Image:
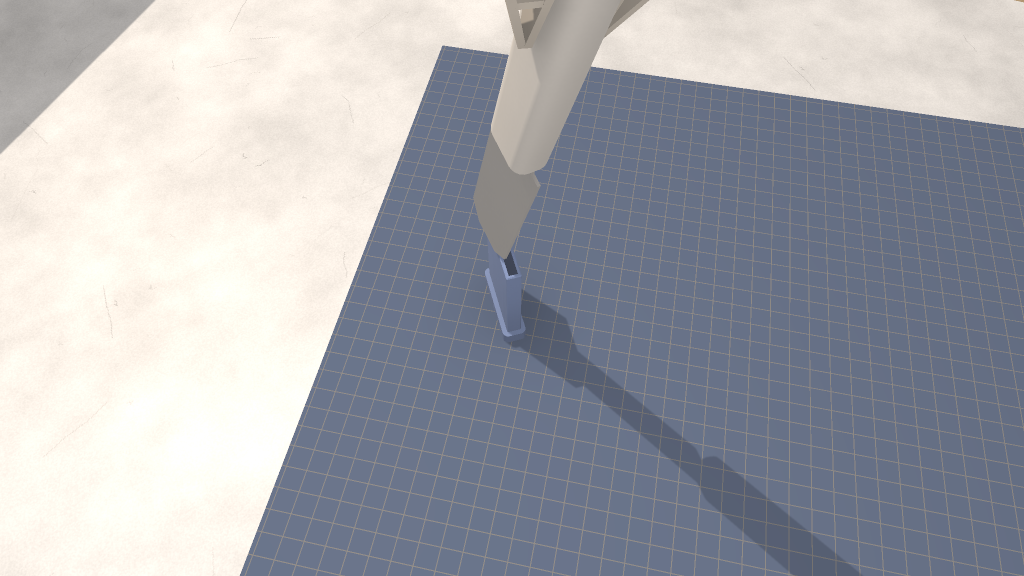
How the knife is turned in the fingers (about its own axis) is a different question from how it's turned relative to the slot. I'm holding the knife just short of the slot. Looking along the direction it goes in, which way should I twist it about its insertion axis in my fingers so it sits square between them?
Clockwise

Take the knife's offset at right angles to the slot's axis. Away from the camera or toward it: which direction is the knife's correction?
Toward the camera.

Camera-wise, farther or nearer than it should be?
Farther

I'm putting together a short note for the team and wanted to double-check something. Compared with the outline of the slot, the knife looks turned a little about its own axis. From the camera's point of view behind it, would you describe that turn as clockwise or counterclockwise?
Counterclockwise

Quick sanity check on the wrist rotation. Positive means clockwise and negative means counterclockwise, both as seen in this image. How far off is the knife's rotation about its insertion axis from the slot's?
-12°

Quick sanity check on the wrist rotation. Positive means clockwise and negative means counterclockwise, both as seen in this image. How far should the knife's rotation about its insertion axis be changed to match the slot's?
12°

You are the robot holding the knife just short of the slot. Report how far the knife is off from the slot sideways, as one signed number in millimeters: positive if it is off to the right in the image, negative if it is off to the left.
-6.0 mm

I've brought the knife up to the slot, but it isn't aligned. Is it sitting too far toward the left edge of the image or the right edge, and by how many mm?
The left edge, 6.0 mm

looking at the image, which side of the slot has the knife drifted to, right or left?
left

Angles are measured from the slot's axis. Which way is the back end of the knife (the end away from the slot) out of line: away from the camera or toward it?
Toward it

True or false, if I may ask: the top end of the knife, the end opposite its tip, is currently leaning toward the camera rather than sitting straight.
True

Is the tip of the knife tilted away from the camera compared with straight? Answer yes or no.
yes

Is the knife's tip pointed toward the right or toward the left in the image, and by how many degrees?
Toward the left, 9°
